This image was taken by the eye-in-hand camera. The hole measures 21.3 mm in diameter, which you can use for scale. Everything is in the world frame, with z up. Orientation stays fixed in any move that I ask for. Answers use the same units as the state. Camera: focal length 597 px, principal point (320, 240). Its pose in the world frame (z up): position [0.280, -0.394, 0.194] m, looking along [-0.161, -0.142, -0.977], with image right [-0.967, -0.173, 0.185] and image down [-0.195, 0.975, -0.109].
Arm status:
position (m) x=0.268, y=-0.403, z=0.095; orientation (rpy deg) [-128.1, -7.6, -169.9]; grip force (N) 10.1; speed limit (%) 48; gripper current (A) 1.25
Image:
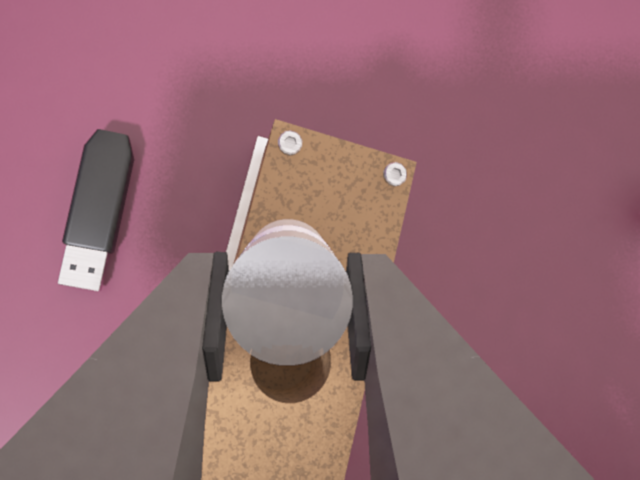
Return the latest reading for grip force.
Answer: 10.1 N

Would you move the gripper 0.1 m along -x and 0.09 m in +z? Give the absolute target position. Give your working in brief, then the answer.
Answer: Now at x=0.268, y=-0.403, z=0.095
Move by x=-0.100, y=0.000, z=0.090
x: 0.268 - 0.100 = 0.168
y: -0.403 + 0.000 = -0.403
z: 0.095 + 0.090 = 0.185
=> x=0.168, y=-0.403, z=0.185
